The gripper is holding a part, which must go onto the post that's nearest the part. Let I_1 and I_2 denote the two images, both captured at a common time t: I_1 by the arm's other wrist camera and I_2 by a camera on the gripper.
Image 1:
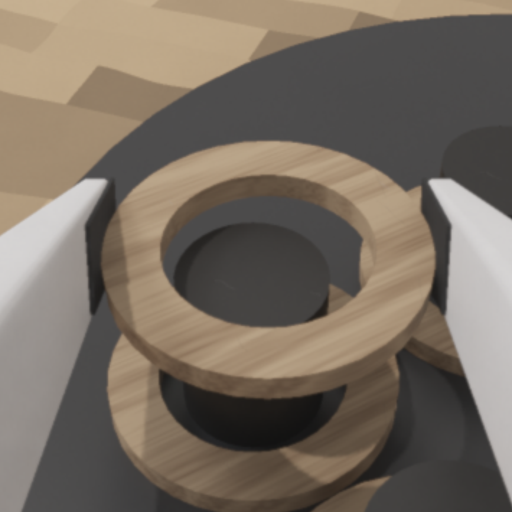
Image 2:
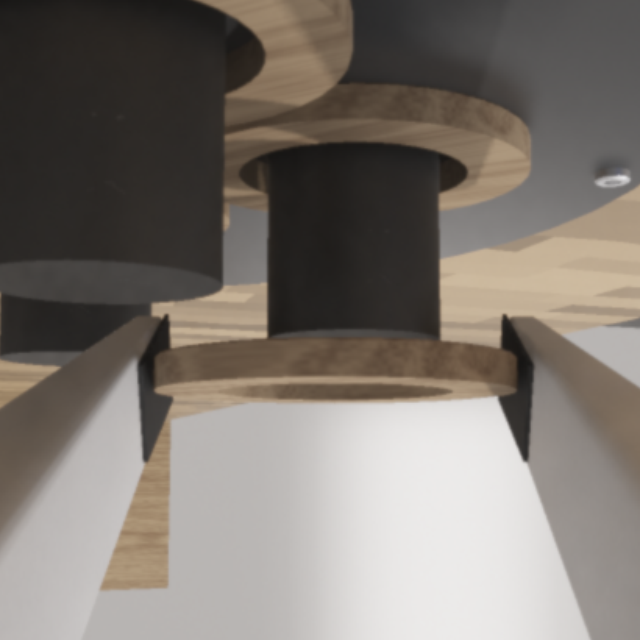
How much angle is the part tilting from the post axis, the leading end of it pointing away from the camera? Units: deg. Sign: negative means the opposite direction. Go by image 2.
0.0
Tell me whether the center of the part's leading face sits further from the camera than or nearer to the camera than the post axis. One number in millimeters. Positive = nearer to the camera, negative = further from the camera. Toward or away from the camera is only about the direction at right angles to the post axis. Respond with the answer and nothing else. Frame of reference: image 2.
0
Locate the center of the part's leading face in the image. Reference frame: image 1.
(268, 266)
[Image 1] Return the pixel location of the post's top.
(251, 276)
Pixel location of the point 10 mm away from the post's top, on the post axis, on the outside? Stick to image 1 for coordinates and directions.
(251, 228)
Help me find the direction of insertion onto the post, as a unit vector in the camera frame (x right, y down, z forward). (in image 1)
[0.00, 0.73, 0.68]
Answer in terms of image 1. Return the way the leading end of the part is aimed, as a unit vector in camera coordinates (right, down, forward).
[0.00, 0.73, 0.68]
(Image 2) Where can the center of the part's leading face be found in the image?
(335, 358)
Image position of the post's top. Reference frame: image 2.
(353, 340)
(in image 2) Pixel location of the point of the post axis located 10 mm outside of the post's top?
(353, 415)
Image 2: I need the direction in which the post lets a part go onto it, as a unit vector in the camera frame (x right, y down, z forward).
[0.00, -0.99, 0.11]
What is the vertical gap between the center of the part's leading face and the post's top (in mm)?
2
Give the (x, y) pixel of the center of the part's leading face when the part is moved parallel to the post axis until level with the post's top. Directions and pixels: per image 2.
(335, 340)
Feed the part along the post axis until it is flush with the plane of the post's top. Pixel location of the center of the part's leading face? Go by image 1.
(268, 278)
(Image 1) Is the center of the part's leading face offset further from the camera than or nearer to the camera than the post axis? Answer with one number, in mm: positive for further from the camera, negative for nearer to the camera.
0
